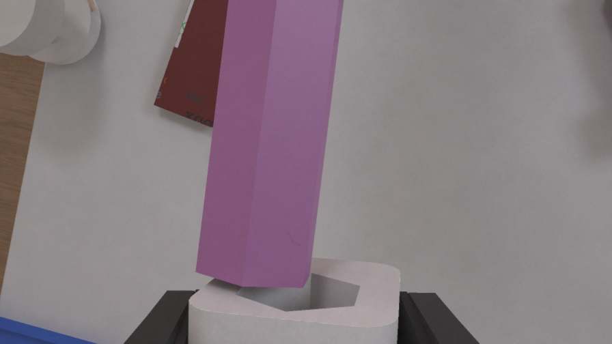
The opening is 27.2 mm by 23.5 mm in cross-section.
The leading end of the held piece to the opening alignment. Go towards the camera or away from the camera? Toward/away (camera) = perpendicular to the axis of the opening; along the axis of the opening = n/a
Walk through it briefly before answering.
Tip at [254, 274], opening at [300, 290]
Gap along the axis ≈ 1.5 mm
Pushed straight in, it lands at [254, 281]
Its miss has a component of 7.6 px away from the camera
Scale that way ≈ 1.41 px/mm
Offset = 7.6 / 1.41 = 5.4 mm
So: towards
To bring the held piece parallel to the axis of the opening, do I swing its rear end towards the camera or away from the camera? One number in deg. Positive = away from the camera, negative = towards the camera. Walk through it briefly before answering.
If it were straight, the held piece would be seen about 74° from end-on
It's seen about 78° from end-on
Its rear end leans 78 - 74 = 4° away from the camera, so its tip points towards the camera
So: -4
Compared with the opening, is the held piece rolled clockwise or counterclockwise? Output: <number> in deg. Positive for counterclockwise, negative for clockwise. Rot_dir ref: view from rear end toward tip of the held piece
4
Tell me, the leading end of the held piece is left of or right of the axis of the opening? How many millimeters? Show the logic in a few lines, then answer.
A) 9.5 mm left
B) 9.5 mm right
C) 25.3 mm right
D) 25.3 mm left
Tip at [254, 274], opening at [300, 290]
Gap along the axis ≈ 1.5 mm
Pushed straight in, it lands at [254, 281]
Its miss has a component of 45.6 px left
Scale that way ≈ 4.8 px/mm
Offset = 45.6 / 4.8 = 9.5 mm
So: A
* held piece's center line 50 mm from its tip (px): [283, 40]
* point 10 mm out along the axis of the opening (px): [301, 241]
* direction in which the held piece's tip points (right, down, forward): [-0.12, 0.99, 0.01]
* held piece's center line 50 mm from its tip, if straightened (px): [262, 35]
